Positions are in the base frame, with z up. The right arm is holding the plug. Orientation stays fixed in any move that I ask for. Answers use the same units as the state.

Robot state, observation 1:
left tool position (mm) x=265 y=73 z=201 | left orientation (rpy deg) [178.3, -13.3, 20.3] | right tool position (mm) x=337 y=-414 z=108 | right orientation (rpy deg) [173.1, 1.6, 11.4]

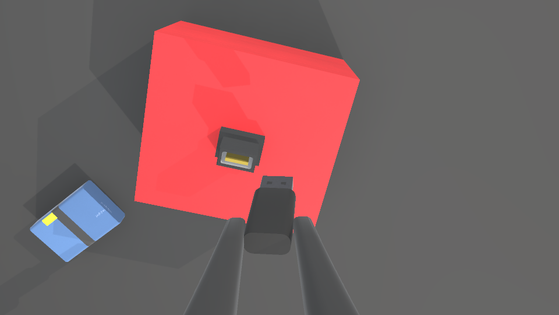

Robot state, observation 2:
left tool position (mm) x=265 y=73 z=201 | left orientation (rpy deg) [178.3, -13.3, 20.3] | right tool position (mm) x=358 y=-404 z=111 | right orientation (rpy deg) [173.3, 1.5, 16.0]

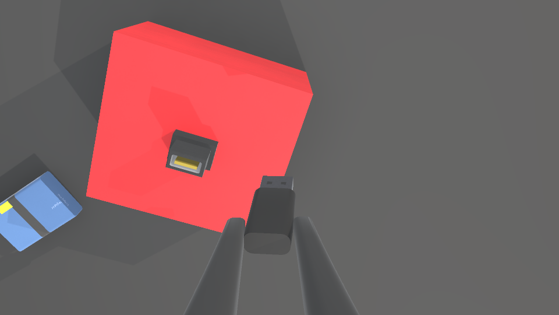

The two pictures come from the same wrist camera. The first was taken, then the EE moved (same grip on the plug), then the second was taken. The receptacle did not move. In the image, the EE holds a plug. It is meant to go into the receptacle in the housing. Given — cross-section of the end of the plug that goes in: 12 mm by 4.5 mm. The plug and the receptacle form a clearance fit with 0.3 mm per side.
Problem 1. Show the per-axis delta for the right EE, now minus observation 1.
x=21 y=10 z=3

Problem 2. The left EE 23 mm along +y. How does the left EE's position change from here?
x=0 y=23 z=0
